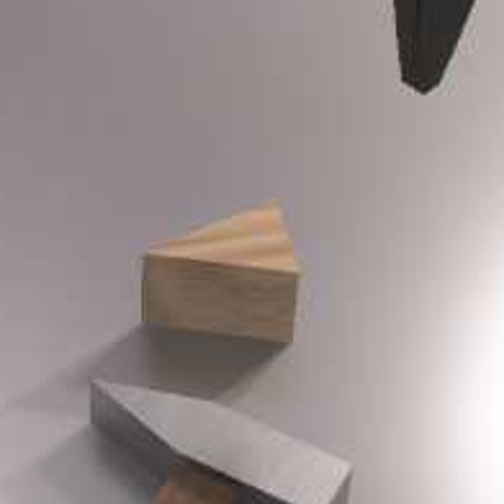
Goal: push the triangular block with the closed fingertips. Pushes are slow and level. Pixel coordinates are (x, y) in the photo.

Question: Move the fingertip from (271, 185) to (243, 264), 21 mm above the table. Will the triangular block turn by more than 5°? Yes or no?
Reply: Yes
